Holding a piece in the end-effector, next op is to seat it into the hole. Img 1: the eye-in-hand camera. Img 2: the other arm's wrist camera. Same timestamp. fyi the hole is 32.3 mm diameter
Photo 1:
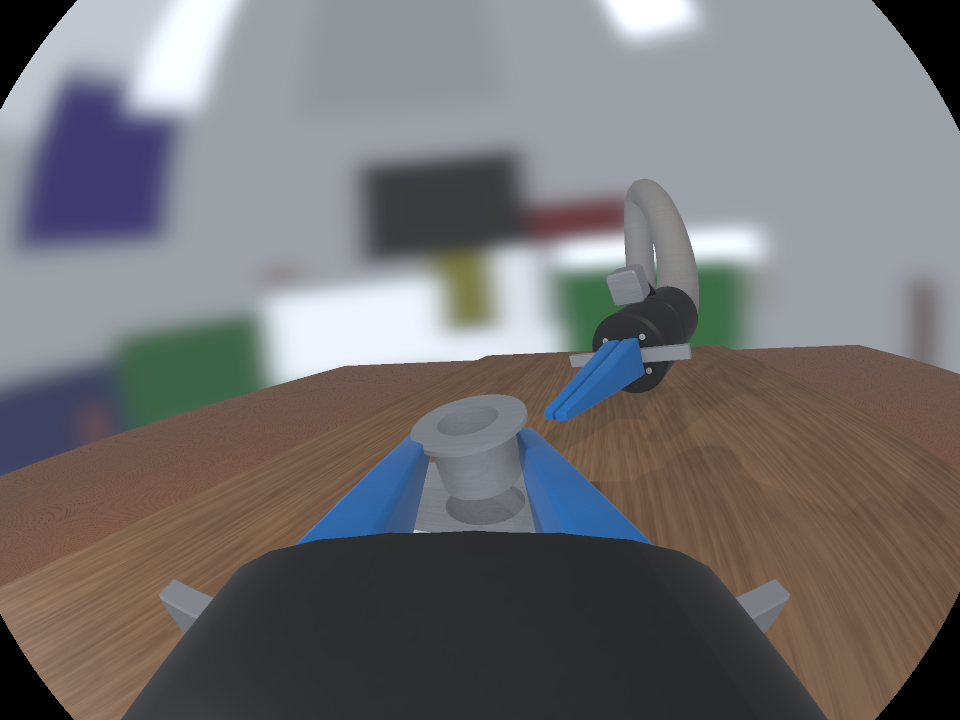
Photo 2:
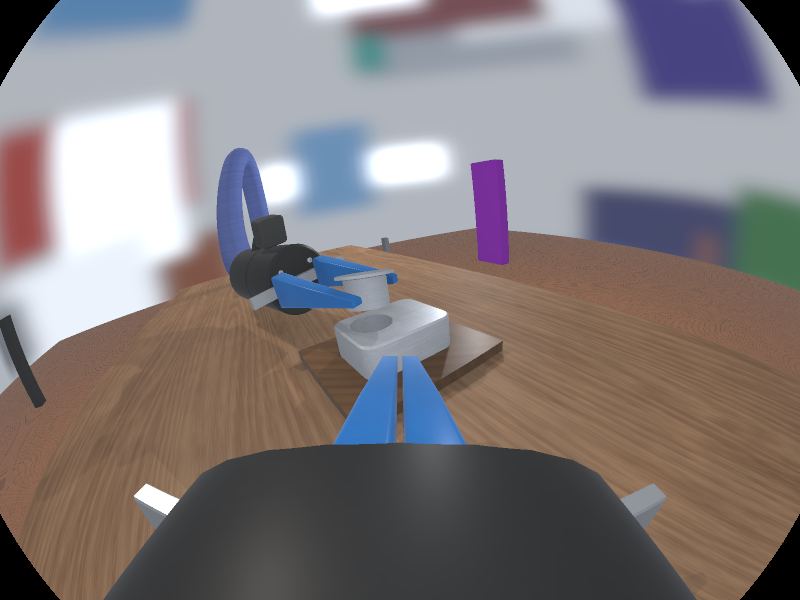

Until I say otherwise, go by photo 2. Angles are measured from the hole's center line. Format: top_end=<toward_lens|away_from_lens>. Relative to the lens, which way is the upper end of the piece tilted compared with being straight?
top_end=away_from_lens
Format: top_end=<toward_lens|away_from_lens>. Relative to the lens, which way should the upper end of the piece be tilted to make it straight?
top_end=toward_lens
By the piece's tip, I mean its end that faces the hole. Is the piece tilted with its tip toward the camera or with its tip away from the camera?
It's tilted 10° with its tip toward the camera.
